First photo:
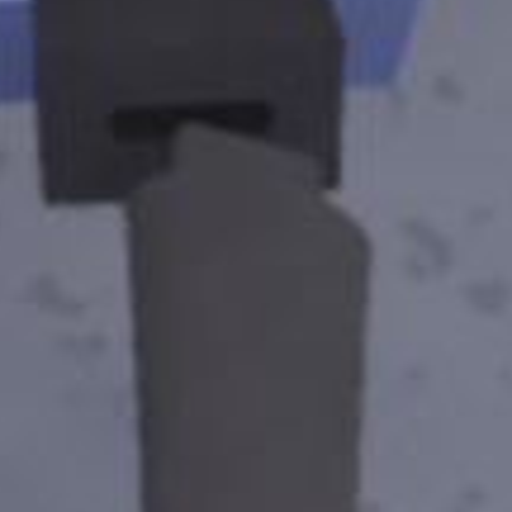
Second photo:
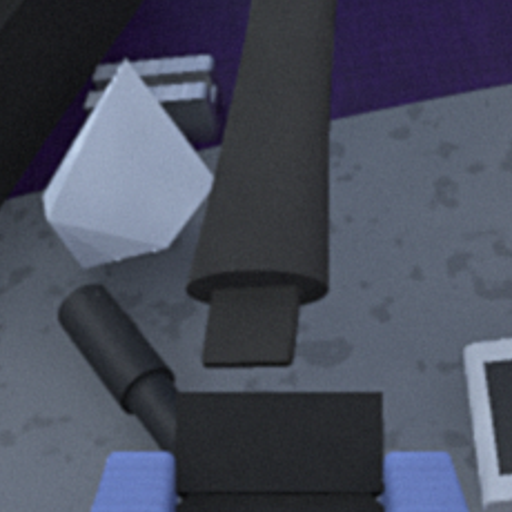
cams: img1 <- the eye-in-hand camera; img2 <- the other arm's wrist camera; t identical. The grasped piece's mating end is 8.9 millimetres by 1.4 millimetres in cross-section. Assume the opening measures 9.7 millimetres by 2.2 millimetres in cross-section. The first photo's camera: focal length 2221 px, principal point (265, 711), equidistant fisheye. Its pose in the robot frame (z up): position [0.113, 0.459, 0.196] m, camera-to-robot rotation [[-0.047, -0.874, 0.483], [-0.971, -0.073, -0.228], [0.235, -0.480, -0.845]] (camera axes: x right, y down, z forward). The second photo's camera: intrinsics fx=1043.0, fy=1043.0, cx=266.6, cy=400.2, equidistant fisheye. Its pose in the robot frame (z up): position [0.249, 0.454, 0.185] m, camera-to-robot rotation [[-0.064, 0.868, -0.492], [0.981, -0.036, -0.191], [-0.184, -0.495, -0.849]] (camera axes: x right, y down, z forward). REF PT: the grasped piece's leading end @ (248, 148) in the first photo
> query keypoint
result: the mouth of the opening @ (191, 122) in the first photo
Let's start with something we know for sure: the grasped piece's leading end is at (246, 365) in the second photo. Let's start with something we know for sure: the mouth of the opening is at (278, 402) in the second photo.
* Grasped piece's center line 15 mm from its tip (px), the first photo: (249, 324)
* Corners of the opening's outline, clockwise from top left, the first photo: (108, 110), (274, 102), (273, 135), (109, 144)
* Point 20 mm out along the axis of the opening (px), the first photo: (229, 301)
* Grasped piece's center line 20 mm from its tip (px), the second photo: (270, 179)
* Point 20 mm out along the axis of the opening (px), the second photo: (278, 195)
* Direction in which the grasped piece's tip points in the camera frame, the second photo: [-0.11, 0.93, -0.35]
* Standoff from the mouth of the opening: 3 mm
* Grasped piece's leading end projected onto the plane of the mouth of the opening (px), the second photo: (246, 403)
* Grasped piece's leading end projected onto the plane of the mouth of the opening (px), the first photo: (241, 121)
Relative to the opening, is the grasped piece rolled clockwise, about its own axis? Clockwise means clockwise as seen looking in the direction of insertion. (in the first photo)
Yes
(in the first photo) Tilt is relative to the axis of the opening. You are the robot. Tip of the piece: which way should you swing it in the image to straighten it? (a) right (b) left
b
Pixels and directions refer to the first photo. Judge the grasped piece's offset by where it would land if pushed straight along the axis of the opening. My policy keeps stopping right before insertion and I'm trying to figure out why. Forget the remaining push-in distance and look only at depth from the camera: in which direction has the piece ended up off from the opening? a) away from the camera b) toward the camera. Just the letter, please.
a
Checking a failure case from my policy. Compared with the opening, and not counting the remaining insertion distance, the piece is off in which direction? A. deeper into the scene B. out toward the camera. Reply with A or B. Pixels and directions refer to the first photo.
A
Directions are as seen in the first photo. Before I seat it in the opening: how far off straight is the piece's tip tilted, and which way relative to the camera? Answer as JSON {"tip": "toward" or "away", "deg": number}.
{"tip": "toward", "deg": 8}
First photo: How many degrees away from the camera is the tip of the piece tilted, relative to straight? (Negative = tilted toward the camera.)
-8°
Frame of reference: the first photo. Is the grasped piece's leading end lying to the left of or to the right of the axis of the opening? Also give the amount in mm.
3 mm right
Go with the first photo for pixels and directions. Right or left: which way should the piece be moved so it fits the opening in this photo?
left
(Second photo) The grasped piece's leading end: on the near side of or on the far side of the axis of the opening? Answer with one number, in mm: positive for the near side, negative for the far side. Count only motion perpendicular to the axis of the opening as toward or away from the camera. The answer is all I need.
0
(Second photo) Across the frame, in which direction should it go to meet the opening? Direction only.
right
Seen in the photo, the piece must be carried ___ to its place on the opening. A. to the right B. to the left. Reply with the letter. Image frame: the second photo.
A
